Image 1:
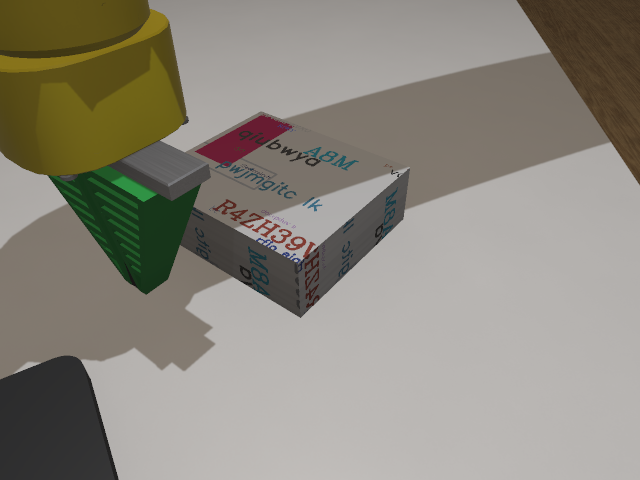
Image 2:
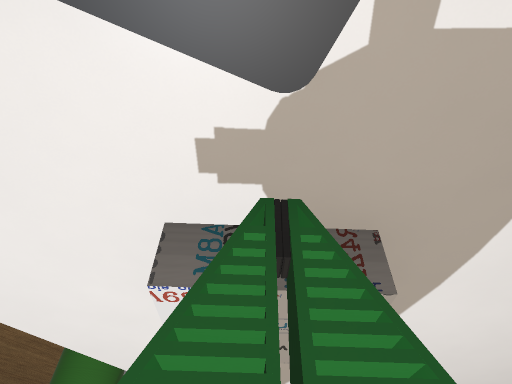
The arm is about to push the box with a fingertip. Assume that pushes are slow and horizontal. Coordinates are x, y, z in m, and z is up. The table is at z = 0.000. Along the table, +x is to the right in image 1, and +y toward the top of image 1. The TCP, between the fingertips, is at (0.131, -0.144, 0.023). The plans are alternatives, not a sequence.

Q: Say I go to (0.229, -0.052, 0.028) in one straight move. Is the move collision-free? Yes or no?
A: No

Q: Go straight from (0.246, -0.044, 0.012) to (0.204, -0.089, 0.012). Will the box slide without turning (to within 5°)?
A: No.

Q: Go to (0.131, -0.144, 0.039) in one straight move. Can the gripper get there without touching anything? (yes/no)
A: yes

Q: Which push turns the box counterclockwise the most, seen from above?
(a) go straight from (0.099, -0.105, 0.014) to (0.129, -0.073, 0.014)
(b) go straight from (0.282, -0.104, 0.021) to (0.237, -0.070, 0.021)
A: (b)

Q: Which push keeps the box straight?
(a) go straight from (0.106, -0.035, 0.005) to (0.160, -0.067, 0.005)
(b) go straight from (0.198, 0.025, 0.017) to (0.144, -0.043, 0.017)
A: (a)
